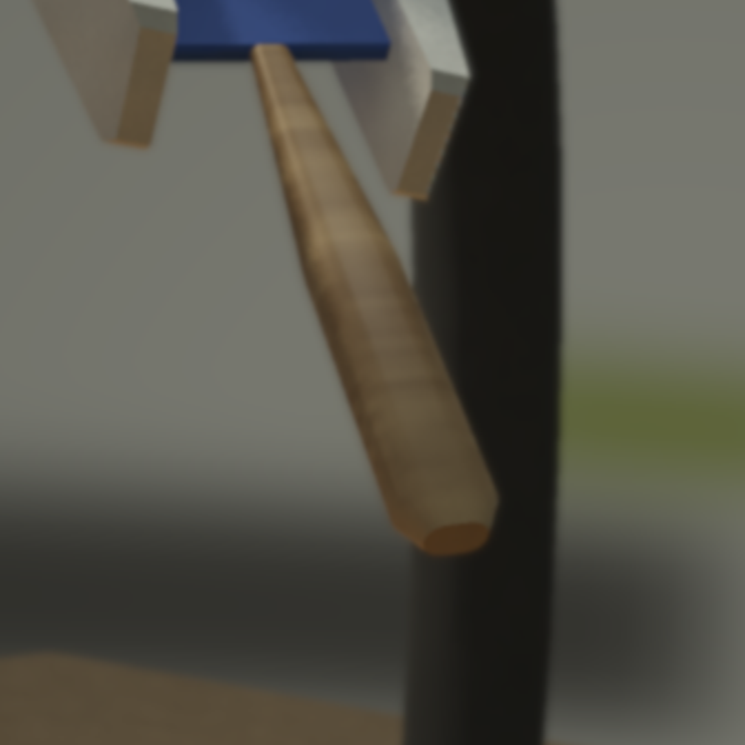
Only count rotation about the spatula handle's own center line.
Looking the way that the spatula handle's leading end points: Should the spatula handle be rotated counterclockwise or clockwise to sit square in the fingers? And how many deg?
Counterclockwise, 13°
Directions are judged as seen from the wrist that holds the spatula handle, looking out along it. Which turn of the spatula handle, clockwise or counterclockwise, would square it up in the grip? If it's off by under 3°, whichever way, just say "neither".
Counterclockwise
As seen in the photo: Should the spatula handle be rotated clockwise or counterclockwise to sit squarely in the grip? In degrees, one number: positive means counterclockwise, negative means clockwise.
-13
